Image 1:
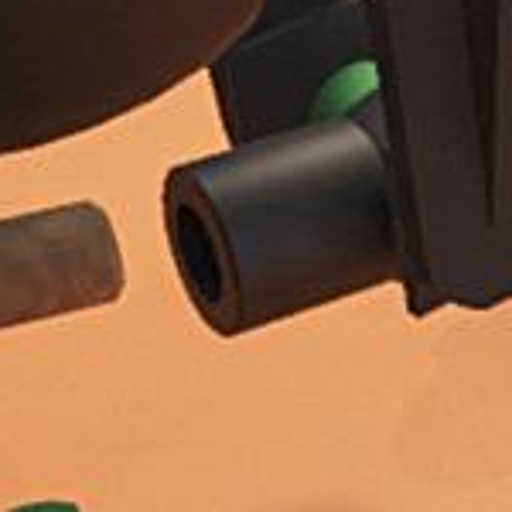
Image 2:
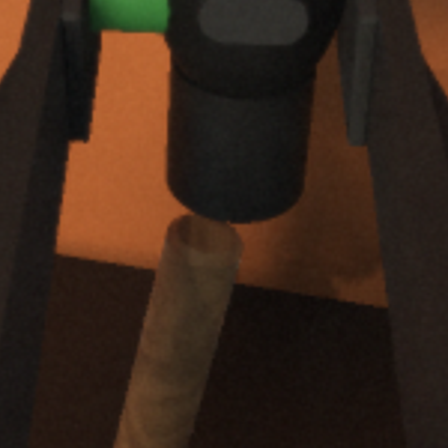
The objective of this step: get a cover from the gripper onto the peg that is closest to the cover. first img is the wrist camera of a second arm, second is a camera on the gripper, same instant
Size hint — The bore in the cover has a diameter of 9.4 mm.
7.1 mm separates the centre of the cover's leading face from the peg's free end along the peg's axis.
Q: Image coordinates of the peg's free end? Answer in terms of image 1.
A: [113, 248]

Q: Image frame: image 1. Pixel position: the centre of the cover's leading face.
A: [198, 254]

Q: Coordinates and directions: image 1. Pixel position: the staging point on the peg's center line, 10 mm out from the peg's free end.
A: [221, 222]

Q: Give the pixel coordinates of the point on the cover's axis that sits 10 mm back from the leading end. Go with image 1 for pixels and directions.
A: [297, 222]

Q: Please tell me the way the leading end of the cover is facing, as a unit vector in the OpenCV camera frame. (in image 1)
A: [-0.86, 0.37, -0.35]

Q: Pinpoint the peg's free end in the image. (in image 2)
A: [206, 232]

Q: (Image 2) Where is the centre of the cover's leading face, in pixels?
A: [234, 179]

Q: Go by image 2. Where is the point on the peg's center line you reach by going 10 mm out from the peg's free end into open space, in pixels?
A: [224, 164]

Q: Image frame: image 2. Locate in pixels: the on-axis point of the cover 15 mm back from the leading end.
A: [242, 69]

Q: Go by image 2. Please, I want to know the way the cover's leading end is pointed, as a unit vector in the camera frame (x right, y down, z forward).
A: [-0.03, 0.87, 0.49]

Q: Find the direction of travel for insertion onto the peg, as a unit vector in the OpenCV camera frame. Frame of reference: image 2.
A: [-0.18, 0.86, 0.48]

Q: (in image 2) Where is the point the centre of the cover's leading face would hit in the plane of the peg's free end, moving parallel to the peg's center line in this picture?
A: [221, 226]

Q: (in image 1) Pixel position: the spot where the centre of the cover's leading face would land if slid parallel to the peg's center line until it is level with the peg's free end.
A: [121, 272]

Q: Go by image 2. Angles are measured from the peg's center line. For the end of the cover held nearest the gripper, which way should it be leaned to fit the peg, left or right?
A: right

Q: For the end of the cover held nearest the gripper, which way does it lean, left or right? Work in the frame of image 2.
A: left

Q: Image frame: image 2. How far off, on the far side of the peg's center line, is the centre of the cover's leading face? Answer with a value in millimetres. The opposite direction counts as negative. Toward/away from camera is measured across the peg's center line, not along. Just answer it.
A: 1.8

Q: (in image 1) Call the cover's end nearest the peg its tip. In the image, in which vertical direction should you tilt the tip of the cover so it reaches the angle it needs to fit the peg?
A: Up

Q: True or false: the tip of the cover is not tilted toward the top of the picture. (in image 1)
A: True
